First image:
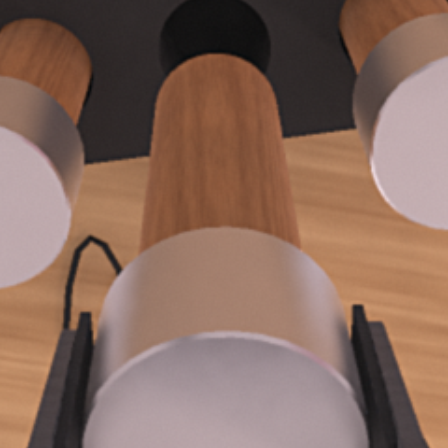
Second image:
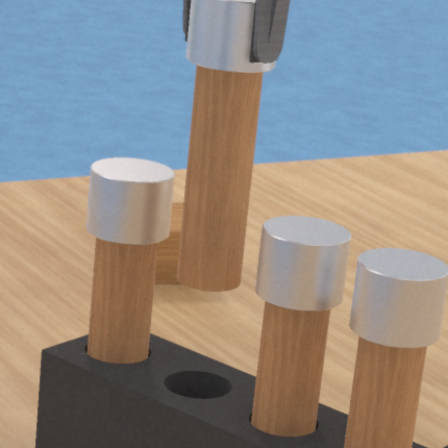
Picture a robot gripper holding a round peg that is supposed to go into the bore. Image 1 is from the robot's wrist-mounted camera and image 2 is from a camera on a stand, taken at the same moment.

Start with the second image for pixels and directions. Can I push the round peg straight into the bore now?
Yes. It's lined up and straight, so guide it straight in.
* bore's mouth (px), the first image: [214, 50]
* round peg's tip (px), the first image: [216, 113]
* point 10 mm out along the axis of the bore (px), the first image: [214, 61]
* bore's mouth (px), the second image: [198, 384]
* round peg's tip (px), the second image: [208, 280]
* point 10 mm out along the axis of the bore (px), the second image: [200, 362]
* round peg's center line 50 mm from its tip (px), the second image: [220, 164]
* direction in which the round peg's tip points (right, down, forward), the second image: [-0.13, 0.94, 0.32]
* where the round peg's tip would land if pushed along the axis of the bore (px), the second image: [198, 384]
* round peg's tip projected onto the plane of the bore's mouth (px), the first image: [214, 50]
